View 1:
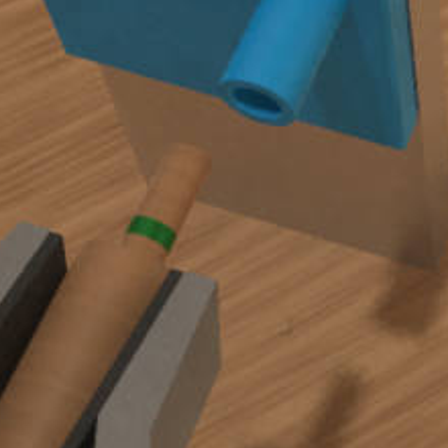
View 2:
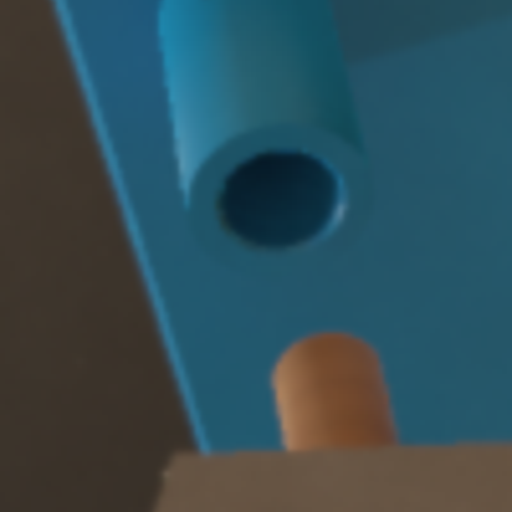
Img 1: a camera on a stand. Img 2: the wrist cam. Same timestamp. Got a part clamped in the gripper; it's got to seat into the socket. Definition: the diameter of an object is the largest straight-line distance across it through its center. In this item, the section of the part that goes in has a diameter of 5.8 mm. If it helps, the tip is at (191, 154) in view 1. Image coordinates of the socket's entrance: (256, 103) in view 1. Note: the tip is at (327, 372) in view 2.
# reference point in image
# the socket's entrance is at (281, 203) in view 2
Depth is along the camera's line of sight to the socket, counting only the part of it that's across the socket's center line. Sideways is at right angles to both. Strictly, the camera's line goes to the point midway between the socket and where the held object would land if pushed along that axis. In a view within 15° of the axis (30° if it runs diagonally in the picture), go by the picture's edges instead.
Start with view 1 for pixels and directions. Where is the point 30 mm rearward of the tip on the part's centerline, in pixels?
(79, 377)
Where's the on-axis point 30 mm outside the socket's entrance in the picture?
(154, 316)
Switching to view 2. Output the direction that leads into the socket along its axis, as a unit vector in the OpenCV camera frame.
[-0.17, -0.69, 0.70]
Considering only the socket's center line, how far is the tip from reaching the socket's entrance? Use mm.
9.0 mm
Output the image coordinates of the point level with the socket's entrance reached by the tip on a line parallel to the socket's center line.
(306, 268)
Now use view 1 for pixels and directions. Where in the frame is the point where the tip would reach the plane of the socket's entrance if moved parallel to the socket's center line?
(221, 94)
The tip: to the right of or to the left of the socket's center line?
Left
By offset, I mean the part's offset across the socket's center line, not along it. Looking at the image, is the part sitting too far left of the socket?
Yes
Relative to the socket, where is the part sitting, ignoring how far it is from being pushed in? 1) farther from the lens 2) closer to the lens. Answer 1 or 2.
1
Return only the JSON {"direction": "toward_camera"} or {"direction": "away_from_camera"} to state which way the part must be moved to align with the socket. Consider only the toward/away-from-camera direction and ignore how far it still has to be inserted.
{"direction": "toward_camera"}
